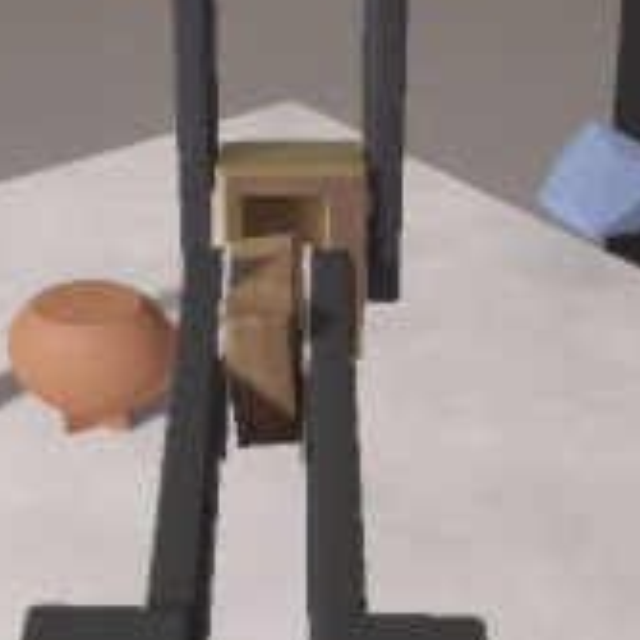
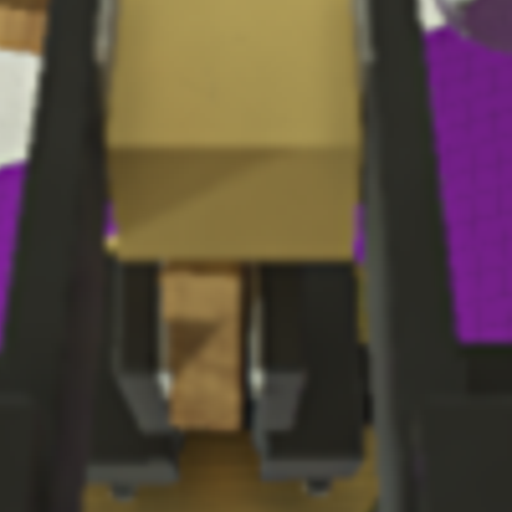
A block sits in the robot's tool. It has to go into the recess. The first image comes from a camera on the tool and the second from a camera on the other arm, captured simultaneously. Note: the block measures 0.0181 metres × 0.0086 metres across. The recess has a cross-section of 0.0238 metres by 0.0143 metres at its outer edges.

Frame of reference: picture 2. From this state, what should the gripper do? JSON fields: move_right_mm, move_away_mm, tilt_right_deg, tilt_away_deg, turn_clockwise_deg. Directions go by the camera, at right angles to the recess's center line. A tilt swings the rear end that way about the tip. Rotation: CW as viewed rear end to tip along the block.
{"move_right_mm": 2.4, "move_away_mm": -0.2, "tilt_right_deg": 0, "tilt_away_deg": 0, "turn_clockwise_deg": 5}
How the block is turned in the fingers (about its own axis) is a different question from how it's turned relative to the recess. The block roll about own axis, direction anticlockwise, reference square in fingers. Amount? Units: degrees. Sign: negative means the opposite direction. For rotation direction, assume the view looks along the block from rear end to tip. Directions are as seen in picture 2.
7
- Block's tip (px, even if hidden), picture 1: [268, 290]
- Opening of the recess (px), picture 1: [284, 264]
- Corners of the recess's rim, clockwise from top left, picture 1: [240, 196], [327, 195], [327, 330], [242, 330]
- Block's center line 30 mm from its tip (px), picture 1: [264, 373]
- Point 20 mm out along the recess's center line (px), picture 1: [283, 309]
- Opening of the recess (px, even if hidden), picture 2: [227, 143]
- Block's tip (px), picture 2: [208, 208]
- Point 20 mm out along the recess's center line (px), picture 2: [229, 252]
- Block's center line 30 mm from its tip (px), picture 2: [212, 353]
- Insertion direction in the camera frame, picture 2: [0.00, -0.77, -0.64]
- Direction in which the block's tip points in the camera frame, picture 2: [0.00, -0.77, -0.64]
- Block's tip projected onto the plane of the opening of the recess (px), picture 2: [206, 142]
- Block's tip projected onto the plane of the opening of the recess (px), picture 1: [269, 264]
